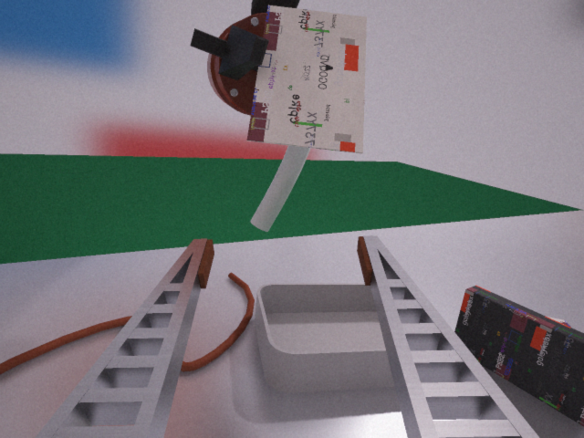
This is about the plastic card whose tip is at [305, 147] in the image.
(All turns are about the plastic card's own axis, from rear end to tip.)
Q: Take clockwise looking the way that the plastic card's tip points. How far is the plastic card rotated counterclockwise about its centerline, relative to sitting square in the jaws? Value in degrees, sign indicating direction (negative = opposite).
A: -20
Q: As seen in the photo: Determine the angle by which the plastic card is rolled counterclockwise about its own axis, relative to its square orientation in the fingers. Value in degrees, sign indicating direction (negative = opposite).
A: 20
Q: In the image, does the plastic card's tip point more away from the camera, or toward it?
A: toward
